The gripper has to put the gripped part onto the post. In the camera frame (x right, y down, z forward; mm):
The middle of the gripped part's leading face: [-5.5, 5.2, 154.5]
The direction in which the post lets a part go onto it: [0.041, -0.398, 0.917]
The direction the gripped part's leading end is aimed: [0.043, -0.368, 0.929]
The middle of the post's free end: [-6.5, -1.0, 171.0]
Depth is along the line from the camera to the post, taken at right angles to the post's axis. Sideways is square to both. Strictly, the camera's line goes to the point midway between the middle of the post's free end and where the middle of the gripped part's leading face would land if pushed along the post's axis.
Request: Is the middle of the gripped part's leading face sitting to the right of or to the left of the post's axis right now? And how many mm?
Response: right, 1.5 mm
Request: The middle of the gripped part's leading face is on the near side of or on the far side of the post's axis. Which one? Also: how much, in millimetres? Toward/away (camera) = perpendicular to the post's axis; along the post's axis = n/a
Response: near side, 1.2 mm
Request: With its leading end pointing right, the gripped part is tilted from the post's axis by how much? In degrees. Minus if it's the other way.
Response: 0.4
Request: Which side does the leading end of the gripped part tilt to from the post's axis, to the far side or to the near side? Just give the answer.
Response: far side
